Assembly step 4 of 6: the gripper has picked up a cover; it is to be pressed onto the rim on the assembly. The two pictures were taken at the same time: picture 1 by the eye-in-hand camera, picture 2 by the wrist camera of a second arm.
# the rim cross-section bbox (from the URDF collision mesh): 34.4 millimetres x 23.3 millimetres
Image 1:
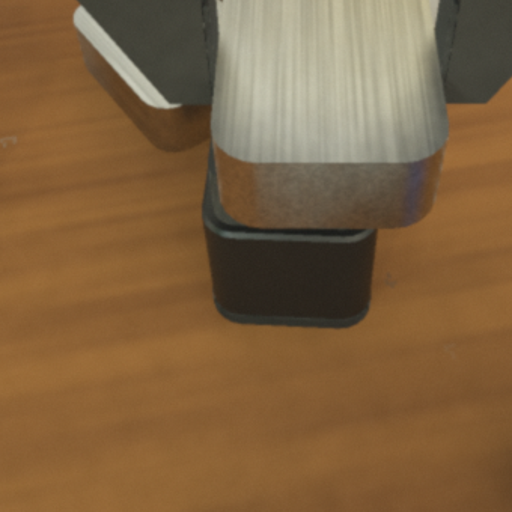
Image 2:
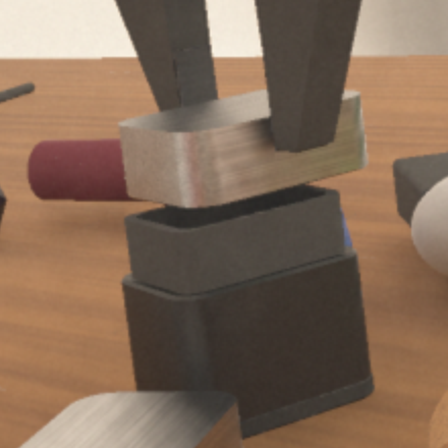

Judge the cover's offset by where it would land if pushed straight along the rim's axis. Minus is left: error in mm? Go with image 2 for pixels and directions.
4 mm
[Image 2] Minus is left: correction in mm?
-4 mm
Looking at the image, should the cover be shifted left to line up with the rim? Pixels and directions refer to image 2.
Yes
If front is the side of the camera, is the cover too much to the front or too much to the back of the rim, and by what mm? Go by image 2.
Too much to the back, 8 mm.
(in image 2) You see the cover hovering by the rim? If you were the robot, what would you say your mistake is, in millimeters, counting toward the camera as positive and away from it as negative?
-8 mm
